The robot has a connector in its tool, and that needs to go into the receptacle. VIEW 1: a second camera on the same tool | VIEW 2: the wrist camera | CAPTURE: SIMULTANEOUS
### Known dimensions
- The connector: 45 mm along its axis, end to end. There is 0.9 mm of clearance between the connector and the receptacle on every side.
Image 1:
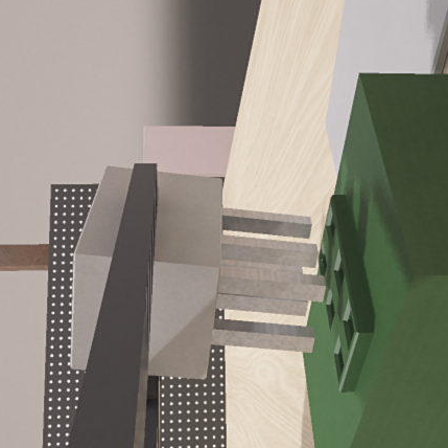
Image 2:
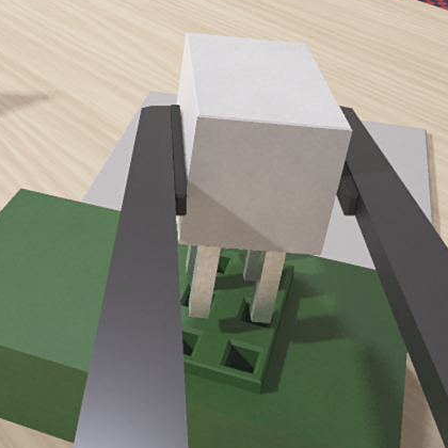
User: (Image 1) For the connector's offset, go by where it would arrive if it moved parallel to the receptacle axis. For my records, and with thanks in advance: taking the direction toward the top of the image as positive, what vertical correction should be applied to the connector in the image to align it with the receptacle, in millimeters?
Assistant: -2 mm
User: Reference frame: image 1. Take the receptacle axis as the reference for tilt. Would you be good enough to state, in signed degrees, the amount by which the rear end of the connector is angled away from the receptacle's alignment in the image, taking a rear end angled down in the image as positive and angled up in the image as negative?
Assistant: -6°
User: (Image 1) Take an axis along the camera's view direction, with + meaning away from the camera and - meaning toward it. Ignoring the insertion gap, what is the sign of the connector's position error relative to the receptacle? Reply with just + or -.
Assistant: +
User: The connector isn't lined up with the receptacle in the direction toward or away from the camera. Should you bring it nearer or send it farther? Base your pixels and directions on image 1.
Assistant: Nearer
